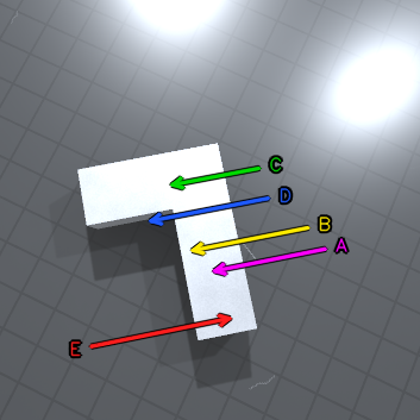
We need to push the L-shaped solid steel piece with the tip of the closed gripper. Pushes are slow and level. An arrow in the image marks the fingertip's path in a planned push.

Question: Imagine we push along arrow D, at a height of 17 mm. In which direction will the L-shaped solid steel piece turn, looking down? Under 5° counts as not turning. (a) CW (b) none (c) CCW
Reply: c
